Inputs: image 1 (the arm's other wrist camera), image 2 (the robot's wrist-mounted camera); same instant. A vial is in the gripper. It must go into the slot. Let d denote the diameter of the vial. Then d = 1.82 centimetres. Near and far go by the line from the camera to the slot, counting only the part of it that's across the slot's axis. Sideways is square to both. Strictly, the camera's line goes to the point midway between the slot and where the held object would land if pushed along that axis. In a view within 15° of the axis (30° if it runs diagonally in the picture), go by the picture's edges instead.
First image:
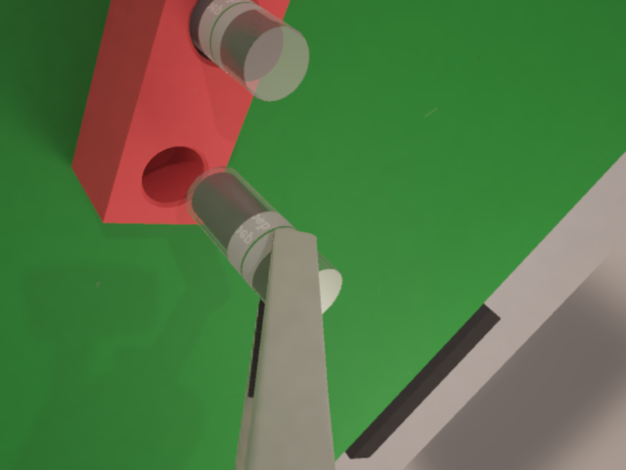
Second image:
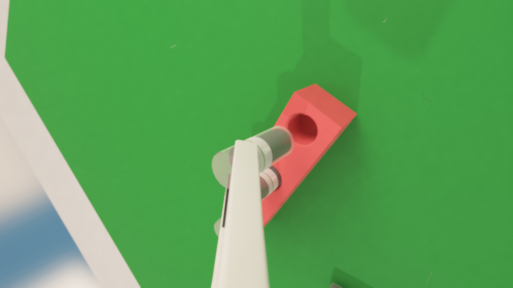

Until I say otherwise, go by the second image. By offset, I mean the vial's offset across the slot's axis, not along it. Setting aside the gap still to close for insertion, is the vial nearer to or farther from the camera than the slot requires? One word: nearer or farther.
farther
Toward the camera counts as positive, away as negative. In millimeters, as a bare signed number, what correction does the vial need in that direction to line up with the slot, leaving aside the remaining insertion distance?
5.6
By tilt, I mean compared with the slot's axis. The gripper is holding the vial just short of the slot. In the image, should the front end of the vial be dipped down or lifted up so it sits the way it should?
up
